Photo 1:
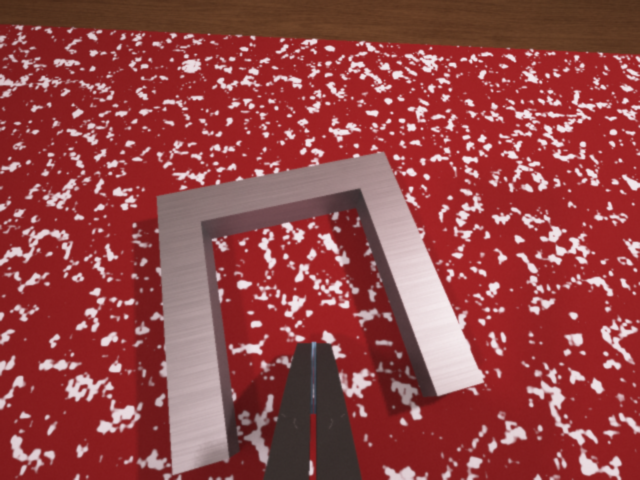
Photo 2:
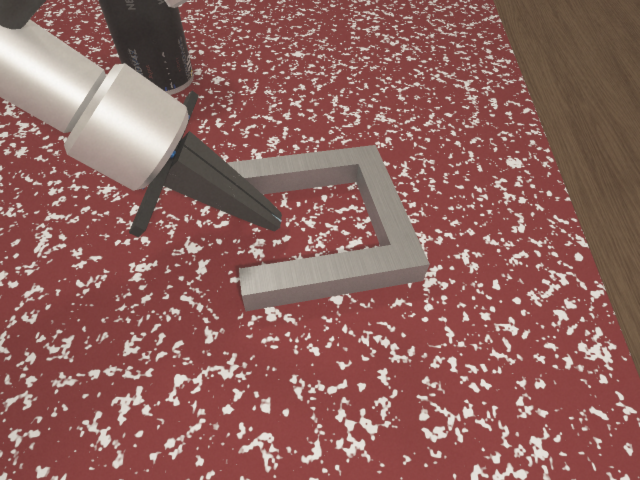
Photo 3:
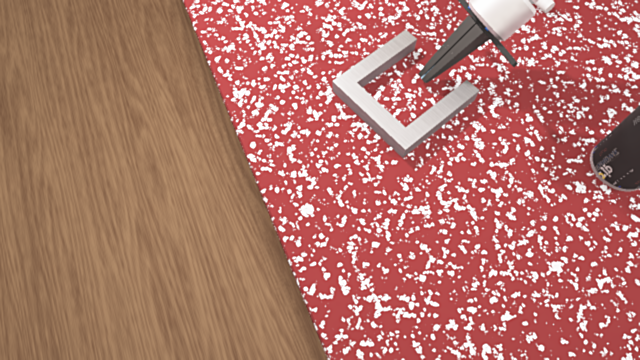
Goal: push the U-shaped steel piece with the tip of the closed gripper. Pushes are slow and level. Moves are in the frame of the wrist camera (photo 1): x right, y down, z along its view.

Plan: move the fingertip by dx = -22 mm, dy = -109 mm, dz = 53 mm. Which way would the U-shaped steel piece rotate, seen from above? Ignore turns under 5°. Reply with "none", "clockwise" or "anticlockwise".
none

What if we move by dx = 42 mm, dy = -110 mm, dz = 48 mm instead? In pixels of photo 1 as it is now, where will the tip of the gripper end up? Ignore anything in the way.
(386, 136)

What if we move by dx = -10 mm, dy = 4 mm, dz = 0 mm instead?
(292, 356)

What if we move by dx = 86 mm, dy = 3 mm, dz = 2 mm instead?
(501, 350)
